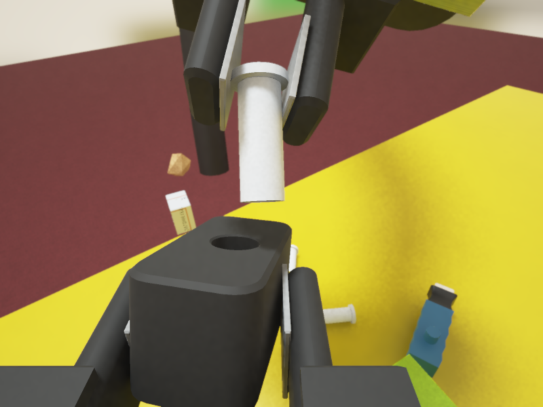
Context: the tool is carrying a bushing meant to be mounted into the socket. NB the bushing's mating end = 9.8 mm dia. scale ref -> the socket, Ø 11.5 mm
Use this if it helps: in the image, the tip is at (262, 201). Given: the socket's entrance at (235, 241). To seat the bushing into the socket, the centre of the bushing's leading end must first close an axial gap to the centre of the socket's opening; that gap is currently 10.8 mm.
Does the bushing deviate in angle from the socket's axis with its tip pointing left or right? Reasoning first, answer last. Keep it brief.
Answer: Tip at (262, 201)
20 mm back along its center line: (260, 112)
If it were straight, that would be at (268, 107)
The difference has a component of 7.8 px left
At about 4.62 px/mm, that's 7.8 / 4.62 = 1.7 mm
Its rear end leans asin(1.7 / 20) = 5° that way, so its tip points right
So: Right
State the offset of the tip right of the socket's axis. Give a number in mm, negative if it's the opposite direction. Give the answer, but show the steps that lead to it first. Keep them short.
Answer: Tip at (262, 201), socket at (235, 241)
Gap along the axis ≈ 10.8 mm
Pushed straight in, it lands at (259, 248)
Its miss has a component of 24.6 px right
Scale that way ≈ 4.31 px/mm
Offset = 24.6 / 4.31 = 5.7 mm
So: +5.7
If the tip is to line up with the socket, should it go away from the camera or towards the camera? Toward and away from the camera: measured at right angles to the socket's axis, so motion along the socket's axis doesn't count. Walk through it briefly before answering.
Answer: Tip at (262, 201), socket at (235, 241)
Gap along the axis ≈ 10.8 mm
Pushed straight in, it lands at (259, 248)
Its miss has a component of 5.4 px towards the camera
Scale that way ≈ 1.35 px/mm
Offset = 5.4 / 1.35 = 4.0 mm
So: Away
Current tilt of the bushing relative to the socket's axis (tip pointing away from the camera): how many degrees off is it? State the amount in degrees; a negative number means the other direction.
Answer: -14
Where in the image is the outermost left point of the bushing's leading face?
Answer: (240, 202)
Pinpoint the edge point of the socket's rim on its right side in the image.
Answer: (259, 242)
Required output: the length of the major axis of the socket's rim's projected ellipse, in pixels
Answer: 48
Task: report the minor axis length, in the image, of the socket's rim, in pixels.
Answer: 15
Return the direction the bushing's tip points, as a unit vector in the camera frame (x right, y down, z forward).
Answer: [0.03, 1.00, -0.04]
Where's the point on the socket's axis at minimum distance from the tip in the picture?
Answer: (237, 197)
